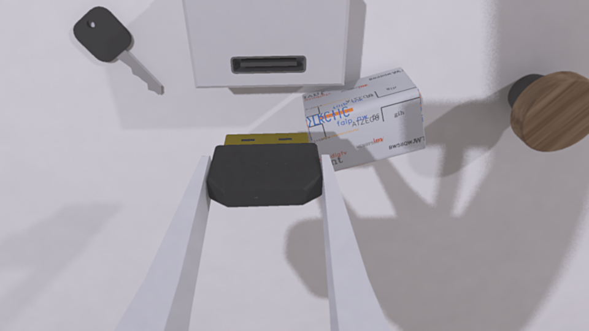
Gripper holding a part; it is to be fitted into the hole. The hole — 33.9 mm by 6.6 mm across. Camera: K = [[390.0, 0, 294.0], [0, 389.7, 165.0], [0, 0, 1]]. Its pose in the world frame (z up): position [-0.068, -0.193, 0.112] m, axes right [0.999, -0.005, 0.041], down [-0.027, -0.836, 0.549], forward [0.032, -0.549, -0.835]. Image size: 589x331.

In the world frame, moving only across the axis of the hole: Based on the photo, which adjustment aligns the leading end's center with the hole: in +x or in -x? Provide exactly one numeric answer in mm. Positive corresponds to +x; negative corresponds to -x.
+0.8

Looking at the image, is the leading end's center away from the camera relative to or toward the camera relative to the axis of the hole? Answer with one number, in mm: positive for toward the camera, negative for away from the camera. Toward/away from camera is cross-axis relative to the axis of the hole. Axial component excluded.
-17.7

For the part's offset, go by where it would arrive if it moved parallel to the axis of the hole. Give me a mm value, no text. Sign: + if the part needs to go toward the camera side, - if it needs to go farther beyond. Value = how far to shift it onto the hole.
17.7

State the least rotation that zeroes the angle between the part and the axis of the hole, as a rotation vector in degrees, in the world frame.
[0, 0, 0]

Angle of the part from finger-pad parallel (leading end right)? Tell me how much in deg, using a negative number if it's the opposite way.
-2

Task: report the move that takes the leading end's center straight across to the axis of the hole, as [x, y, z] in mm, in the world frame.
[0.8, 17.7, 0.0]

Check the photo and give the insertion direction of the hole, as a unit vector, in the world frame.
[0.00, 0.00, -1.00]
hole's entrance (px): (268, 64)
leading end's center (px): (267, 139)
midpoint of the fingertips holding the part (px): (266, 165)
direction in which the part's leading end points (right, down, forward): [-0.04, -0.55, 0.83]
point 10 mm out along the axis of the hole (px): (268, 72)
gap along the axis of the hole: 40.6 mm
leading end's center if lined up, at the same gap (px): (267, 99)
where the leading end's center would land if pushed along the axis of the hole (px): (268, 99)
